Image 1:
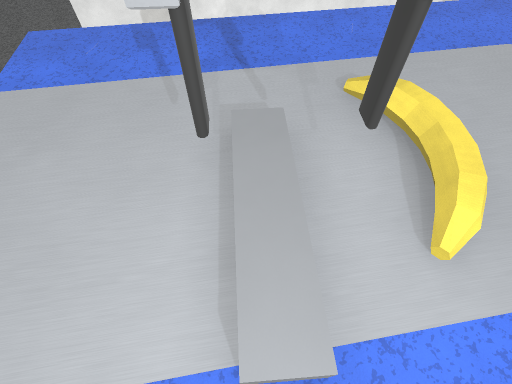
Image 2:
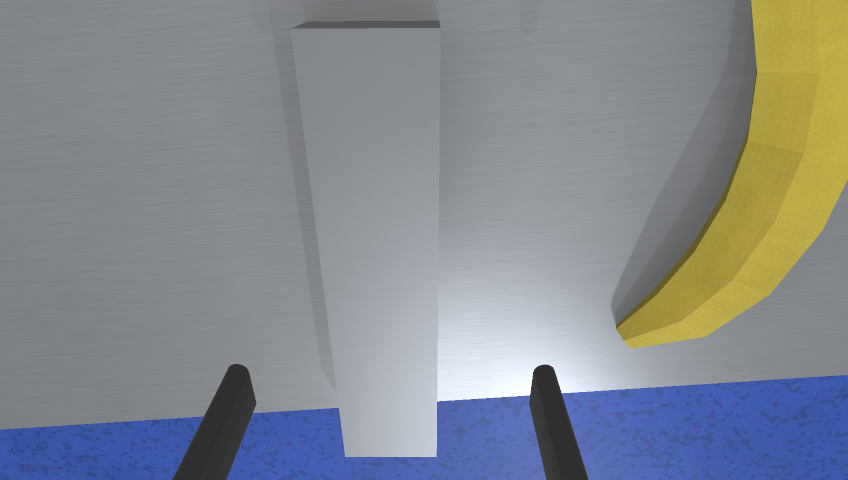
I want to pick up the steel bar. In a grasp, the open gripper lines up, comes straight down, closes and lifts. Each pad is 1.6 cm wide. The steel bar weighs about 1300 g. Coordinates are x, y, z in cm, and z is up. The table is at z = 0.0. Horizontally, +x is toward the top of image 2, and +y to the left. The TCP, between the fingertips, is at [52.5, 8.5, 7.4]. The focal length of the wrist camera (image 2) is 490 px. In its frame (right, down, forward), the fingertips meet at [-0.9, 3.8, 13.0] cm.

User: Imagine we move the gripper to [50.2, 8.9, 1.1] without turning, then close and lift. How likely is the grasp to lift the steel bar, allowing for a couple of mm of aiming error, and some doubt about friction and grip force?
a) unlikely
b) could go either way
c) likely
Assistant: b

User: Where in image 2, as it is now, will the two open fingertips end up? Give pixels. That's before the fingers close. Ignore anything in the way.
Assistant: [303, 311] and [485, 311]
